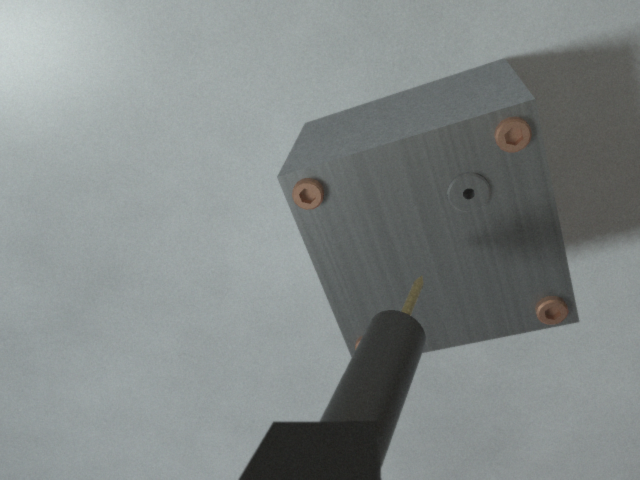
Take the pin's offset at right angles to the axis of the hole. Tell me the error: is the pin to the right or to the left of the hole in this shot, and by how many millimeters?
To the left, 12 millimeters

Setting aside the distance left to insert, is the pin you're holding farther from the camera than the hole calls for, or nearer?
Farther

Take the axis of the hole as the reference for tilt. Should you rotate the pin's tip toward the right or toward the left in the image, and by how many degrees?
Toward the left, 14°

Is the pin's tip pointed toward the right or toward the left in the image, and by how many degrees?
Toward the right, 14°
